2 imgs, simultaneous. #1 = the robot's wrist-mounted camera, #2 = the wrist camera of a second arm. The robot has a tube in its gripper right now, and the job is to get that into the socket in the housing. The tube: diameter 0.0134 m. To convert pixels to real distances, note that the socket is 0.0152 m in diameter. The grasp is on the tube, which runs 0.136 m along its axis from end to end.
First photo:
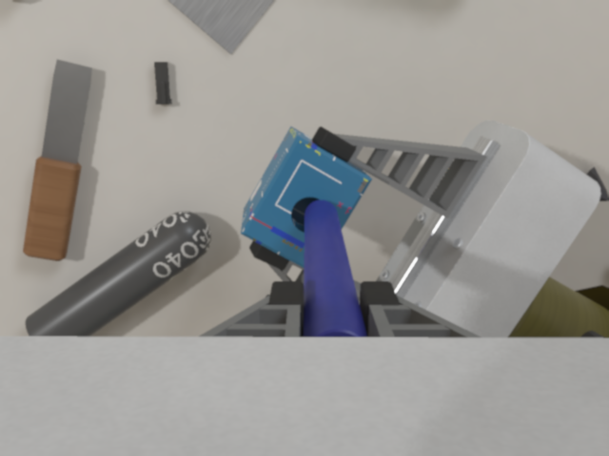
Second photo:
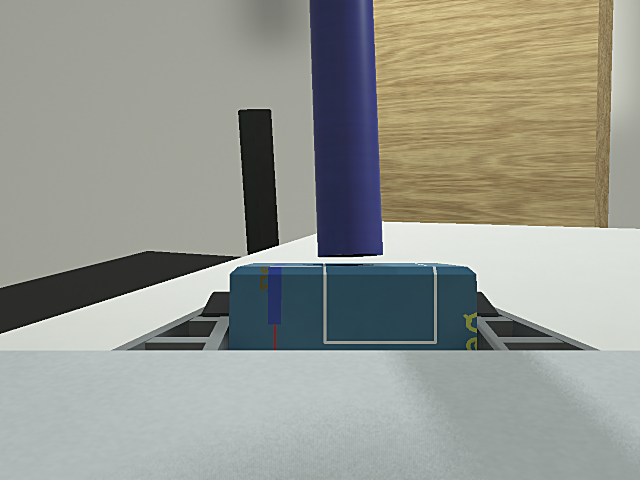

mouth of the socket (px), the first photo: [309, 215]
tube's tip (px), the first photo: [321, 216]
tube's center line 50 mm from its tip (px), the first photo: [324, 247]
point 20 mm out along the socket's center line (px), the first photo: [313, 226]
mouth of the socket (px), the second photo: [338, 264]
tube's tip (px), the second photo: [350, 255]
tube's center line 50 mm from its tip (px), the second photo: [341, 18]
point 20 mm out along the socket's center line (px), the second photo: [338, 169]
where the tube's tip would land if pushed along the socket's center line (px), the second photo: [350, 265]
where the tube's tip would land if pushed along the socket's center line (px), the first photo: [320, 215]

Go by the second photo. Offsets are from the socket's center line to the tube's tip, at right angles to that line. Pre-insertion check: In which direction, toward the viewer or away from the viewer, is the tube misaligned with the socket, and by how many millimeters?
Toward the viewer, 3.8 mm

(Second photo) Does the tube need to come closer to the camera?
No.

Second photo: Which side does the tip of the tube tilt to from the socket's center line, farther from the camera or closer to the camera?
closer

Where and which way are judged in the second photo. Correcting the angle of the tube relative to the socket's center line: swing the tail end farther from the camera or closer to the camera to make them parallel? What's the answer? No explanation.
closer

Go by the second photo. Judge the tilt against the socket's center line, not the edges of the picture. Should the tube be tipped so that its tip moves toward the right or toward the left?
Its tip should move toward the left.

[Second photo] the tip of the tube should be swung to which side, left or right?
left
